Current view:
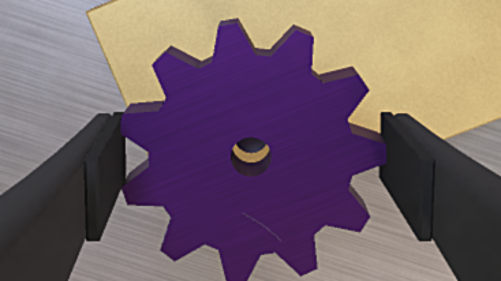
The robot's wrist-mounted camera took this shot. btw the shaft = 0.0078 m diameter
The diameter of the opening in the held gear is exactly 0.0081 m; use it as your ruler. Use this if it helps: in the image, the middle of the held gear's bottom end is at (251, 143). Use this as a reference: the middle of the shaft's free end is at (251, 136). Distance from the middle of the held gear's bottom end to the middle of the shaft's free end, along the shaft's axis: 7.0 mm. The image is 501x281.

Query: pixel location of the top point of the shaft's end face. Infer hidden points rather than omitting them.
(251, 119)
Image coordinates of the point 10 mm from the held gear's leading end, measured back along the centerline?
(251, 155)
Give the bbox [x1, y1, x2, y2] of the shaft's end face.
[233, 119, 268, 153]
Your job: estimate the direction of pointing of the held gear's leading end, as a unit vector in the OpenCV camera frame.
[0.03, -0.15, 0.99]
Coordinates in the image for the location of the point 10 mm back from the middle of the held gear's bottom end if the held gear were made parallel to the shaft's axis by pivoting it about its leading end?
(251, 155)
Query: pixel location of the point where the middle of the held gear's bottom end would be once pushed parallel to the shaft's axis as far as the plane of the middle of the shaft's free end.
(251, 136)
